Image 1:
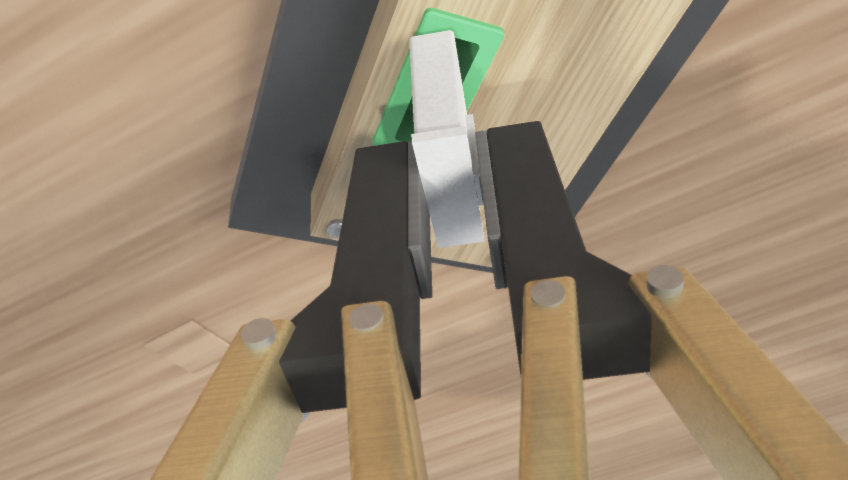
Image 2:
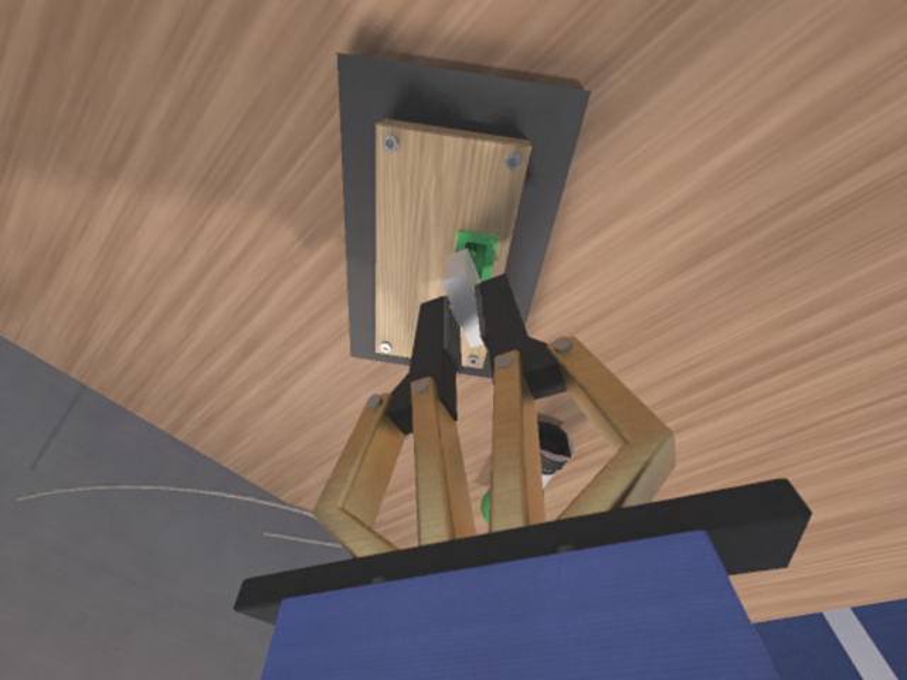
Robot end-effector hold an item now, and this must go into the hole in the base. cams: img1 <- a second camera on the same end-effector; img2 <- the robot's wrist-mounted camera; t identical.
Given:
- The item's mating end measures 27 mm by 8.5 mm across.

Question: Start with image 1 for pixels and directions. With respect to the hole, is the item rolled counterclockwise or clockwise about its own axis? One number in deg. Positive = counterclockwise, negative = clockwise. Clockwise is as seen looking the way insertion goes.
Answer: +30
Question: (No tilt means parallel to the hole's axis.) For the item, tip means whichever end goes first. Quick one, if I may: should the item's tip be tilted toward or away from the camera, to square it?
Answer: Away
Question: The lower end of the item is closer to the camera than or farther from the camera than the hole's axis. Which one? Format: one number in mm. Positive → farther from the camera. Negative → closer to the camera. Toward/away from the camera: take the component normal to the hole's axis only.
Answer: -2.2
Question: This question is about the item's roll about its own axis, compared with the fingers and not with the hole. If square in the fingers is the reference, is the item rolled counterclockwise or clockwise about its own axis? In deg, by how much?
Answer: 0 degrees
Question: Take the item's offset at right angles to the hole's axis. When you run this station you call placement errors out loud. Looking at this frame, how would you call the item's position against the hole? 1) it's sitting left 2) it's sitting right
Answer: 2
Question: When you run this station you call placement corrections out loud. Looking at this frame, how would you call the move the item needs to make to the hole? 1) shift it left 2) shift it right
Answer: 1
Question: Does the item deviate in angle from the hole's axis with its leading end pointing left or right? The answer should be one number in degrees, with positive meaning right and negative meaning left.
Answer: +3
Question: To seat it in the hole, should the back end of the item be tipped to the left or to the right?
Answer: right
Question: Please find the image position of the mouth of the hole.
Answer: (435, 94)
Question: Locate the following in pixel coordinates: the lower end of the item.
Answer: (441, 87)
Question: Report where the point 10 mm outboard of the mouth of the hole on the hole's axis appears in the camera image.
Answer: (440, 125)
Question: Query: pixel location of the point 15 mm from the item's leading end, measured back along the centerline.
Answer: (445, 139)
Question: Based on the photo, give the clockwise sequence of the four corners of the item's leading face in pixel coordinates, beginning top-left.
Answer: (408, 36), (453, 28), (469, 132), (430, 138)
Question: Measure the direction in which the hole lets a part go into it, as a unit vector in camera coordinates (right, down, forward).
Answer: [-0.09, -0.74, 0.67]
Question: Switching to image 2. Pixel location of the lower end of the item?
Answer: (469, 280)
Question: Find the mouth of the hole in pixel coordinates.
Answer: (471, 274)
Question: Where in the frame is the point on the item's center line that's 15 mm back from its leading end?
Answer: (469, 295)
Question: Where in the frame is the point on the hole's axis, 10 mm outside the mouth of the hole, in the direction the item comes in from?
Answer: (470, 284)
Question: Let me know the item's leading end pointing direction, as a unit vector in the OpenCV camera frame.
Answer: [0.06, -0.52, 0.86]
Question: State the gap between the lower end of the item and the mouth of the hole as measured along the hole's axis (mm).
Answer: 1.0
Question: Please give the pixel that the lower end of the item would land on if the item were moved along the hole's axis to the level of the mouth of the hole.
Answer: (470, 279)
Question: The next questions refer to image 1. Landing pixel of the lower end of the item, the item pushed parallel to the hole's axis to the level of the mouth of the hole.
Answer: (440, 84)
